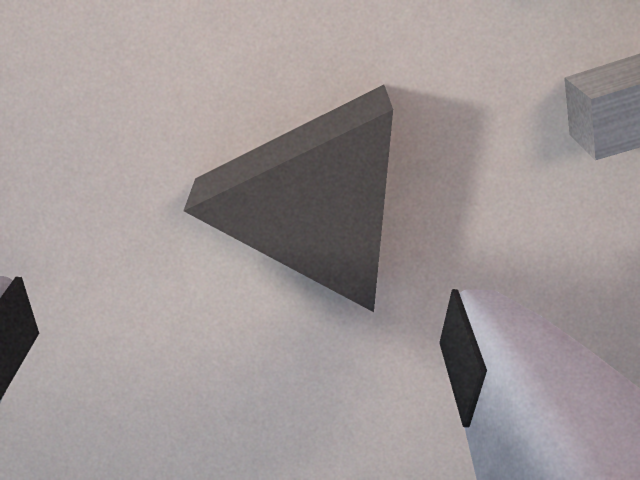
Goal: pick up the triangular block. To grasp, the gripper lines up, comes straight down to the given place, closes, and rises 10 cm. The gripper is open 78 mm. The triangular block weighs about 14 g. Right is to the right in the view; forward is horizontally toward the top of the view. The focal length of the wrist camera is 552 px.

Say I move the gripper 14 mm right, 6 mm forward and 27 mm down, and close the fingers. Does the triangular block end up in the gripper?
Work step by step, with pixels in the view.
Open fingertips: [135, 204] and [483, 216]
Their height above the table: 8 mm
Way in: clear.
The fingers overlap it by 7 mm from their tips.
Width at the pads: 42 mm
Once gripped, the pads press on it head-on.
Weight: about 14 g
Center of mass: [316, 201], 6 mm horizontally from the middle of where it's gripped
The pads can hold that.
Answer: Yes

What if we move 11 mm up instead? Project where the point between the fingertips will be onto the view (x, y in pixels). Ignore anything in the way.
[235, 352]
